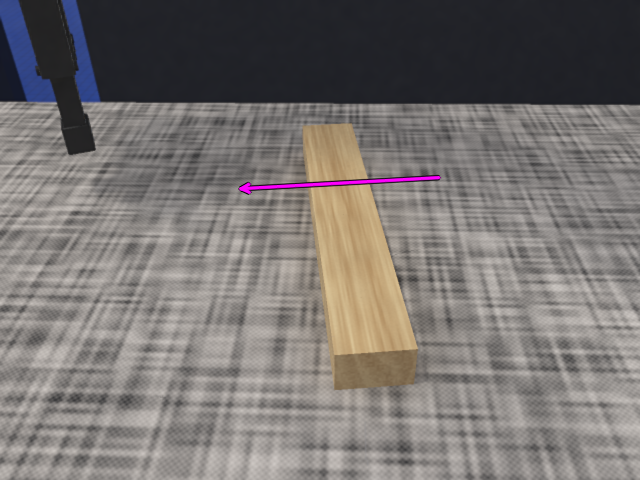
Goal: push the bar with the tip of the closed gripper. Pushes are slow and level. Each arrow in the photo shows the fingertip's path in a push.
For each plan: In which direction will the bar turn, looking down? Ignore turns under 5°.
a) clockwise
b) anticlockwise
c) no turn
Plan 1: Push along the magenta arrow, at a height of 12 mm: b
